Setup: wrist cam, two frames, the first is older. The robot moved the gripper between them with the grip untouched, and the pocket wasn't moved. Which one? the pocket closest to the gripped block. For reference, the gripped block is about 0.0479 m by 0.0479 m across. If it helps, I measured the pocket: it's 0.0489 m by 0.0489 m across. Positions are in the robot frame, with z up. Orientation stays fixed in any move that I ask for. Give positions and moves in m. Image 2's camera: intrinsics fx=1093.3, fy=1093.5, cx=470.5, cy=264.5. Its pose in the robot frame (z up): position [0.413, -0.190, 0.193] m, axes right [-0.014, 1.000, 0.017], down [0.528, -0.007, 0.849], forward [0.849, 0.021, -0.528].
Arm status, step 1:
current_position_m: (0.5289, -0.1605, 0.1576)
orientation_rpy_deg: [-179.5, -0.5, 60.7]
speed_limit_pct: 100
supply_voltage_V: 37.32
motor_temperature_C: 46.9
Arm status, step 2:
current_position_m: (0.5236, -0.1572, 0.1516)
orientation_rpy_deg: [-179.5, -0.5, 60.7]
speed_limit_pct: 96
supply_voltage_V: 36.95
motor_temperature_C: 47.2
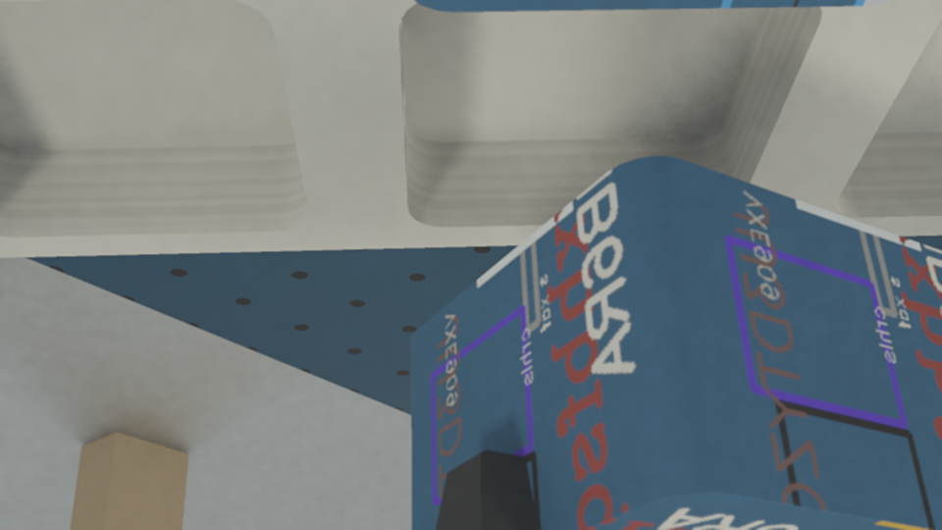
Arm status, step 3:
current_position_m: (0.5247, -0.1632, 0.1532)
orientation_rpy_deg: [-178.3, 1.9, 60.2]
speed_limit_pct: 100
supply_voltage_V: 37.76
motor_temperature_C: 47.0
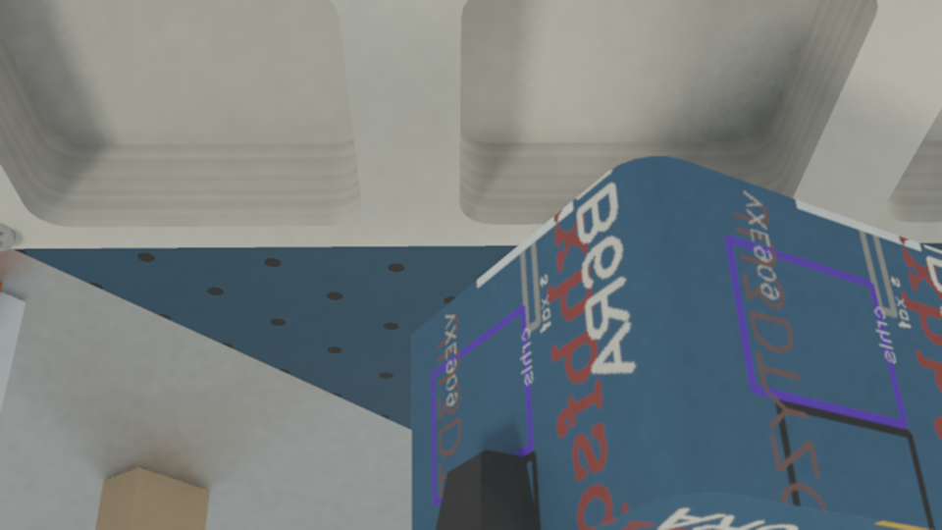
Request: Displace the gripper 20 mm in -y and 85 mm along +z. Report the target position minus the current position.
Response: (0.0000, -0.0200, 0.0850)
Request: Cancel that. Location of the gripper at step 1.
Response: (0.5289, -0.1605, 0.1576)
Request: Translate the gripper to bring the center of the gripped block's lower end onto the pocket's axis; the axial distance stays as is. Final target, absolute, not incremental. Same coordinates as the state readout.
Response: (0.5267, -0.1633, 0.1532)
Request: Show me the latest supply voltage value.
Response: 37.76 V
